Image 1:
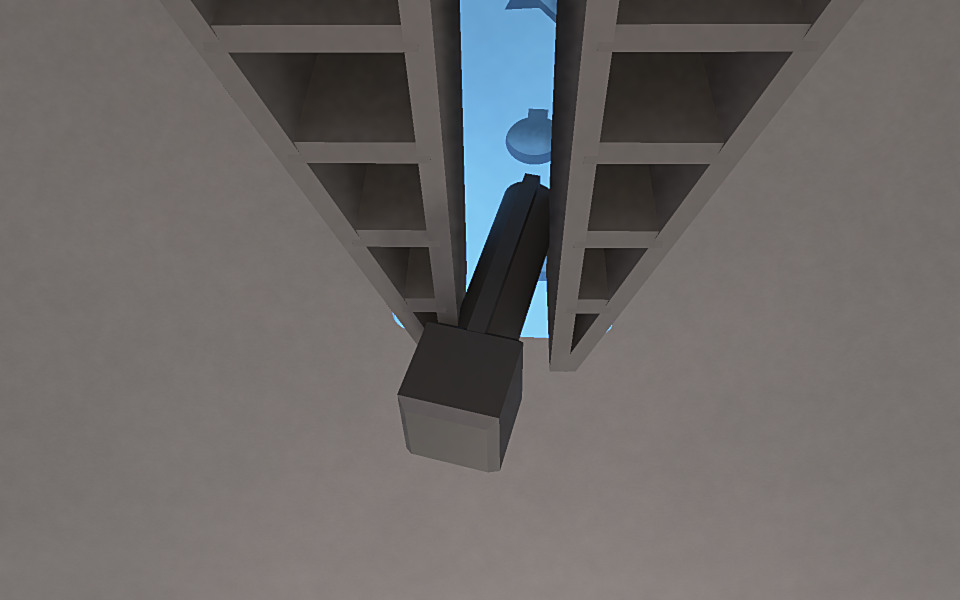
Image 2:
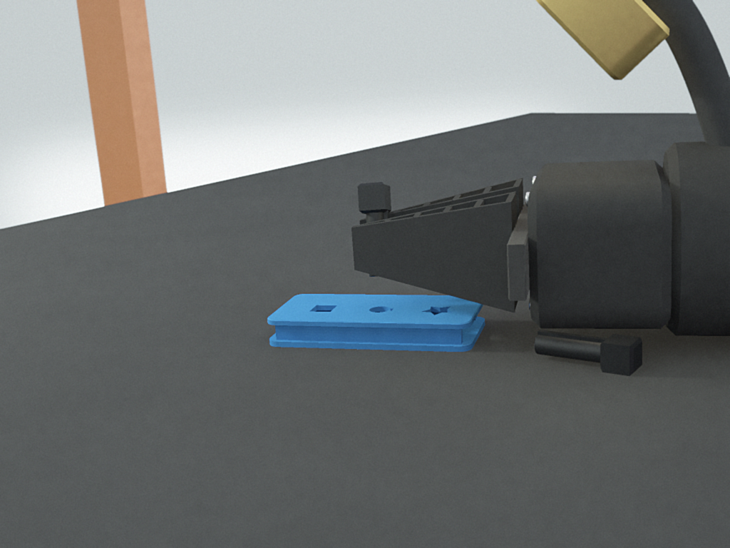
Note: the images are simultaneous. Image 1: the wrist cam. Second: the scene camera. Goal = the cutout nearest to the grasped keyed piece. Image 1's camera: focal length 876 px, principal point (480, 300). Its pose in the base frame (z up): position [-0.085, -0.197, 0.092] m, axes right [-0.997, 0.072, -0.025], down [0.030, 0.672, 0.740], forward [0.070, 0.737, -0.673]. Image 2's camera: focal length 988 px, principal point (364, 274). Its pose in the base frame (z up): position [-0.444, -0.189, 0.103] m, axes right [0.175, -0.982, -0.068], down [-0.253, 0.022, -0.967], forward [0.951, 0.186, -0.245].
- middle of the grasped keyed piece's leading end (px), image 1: (532, 202)
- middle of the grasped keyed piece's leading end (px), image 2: (378, 276)
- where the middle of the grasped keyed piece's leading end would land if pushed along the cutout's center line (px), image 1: (530, 138)
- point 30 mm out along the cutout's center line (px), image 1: (540, 306)
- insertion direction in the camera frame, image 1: [0.03, -0.74, 0.67]
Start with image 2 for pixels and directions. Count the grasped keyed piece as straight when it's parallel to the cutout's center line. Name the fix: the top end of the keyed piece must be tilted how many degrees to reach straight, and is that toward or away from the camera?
15 degrees toward the camera
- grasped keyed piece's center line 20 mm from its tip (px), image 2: (376, 224)
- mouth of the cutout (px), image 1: (535, 141)
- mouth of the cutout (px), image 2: (379, 309)
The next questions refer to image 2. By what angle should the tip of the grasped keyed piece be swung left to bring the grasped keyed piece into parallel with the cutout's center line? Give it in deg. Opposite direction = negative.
-1
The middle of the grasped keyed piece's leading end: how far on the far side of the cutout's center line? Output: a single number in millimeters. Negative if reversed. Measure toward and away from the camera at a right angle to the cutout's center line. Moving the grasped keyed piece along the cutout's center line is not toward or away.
0.5
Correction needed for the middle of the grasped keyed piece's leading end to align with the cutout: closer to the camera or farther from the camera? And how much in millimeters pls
0.5 mm closer
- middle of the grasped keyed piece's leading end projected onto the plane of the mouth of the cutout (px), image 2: (381, 308)
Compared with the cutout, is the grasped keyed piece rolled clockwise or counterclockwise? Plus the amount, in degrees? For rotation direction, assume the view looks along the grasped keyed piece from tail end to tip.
3 degrees counterclockwise
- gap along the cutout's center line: 13.0 mm
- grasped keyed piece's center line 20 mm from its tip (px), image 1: (488, 325)
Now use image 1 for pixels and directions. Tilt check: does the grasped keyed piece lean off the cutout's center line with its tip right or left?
right
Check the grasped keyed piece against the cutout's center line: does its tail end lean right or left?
left
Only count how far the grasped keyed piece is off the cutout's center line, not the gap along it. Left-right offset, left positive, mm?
0.6 mm
